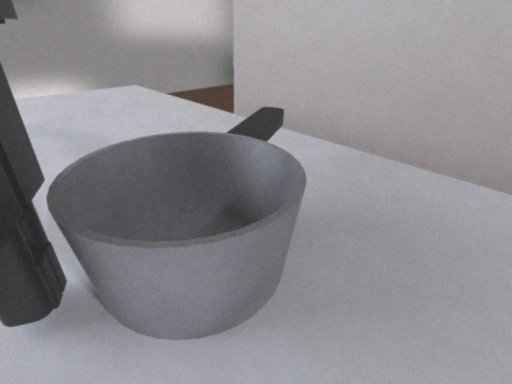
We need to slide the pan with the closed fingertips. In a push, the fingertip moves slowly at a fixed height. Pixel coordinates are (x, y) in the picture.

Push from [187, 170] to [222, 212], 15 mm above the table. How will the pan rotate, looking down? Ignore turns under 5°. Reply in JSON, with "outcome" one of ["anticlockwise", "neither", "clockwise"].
{"outcome": "clockwise"}
